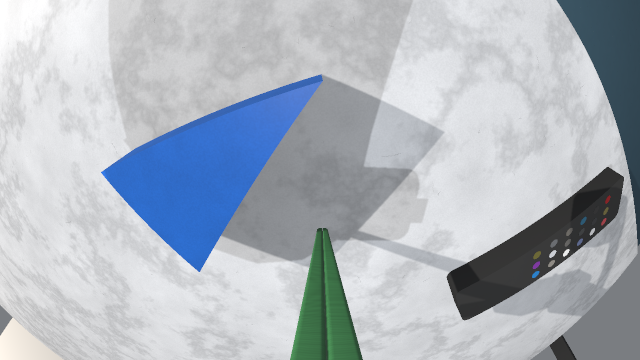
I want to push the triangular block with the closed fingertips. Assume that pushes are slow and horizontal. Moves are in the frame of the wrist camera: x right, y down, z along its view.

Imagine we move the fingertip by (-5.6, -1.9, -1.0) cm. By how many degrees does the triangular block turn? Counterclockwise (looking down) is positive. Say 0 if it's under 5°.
-23

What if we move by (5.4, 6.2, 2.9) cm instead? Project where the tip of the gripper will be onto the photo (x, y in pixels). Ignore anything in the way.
(401, 309)
